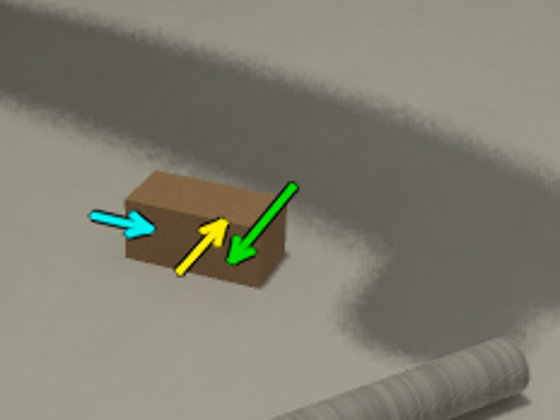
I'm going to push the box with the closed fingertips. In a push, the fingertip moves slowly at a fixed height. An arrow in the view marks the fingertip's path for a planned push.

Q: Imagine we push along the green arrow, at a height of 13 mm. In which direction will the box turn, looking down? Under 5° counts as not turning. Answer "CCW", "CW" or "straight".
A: CW
